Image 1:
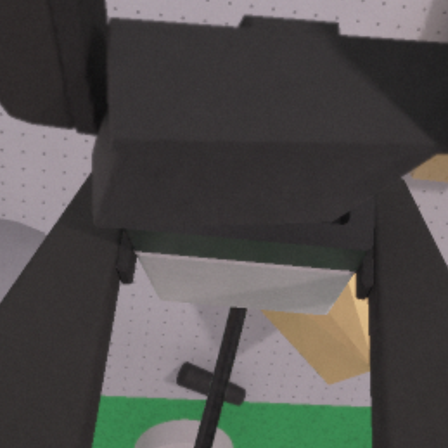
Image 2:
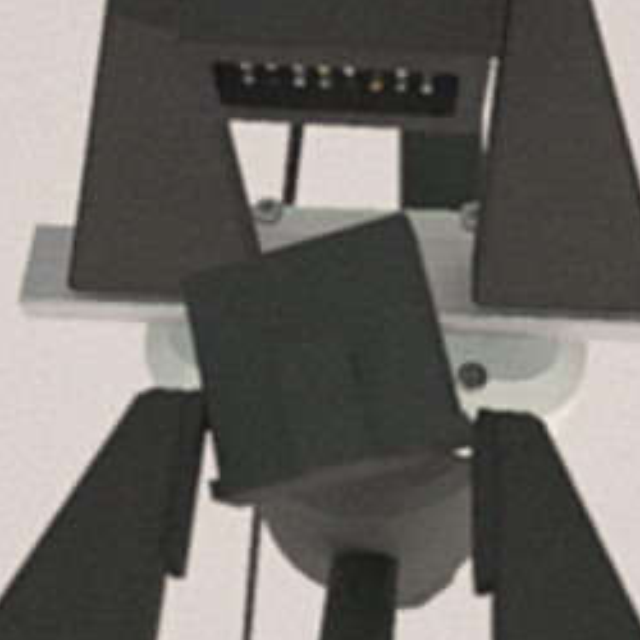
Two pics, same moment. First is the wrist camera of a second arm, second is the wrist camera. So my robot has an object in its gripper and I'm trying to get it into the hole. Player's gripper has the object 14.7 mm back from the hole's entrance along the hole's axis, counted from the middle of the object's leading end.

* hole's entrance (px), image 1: (251, 183)
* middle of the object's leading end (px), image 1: (218, 187)
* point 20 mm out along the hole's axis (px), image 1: (255, 105)
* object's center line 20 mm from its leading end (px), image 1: (292, 99)
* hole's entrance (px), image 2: (336, 90)
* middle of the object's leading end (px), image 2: (300, 255)
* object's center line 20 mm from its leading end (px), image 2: (344, 450)
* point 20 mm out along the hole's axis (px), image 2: (321, 285)
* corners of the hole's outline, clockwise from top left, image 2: (208, 61), (460, 73), (454, 118), (221, 106)
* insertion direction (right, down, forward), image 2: [0.05, -0.96, 0.27]
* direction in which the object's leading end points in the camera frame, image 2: [-0.22, -0.94, 0.25]
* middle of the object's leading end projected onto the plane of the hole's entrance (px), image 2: (311, 122)
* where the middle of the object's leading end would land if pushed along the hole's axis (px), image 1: (221, 232)
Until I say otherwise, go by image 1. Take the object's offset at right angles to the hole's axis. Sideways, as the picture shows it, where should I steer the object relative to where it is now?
Further right
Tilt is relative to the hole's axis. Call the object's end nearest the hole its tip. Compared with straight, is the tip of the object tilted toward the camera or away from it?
The tip is tilted 2° away from the camera.
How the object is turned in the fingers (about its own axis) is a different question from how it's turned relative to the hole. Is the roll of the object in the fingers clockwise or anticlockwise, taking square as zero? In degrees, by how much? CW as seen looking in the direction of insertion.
anticlockwise, 15°
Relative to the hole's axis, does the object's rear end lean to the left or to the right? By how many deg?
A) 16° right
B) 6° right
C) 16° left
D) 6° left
A
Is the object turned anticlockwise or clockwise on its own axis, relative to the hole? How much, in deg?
anticlockwise, 12°
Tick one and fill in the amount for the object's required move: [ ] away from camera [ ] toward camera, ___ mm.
Away from camera, 5.9 mm
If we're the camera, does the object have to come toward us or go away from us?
away from us
